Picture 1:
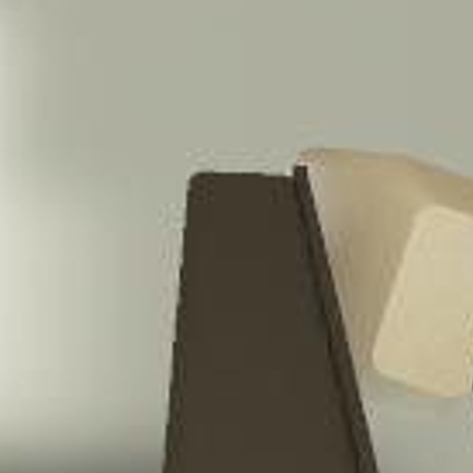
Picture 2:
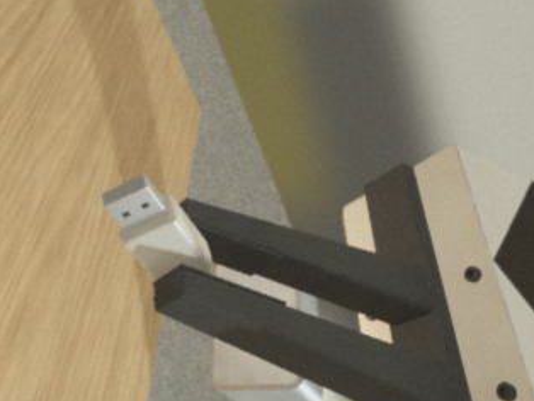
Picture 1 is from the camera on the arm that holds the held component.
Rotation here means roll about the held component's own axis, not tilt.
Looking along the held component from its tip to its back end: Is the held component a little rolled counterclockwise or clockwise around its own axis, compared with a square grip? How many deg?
16.9° counterclockwise
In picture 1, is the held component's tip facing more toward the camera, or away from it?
away
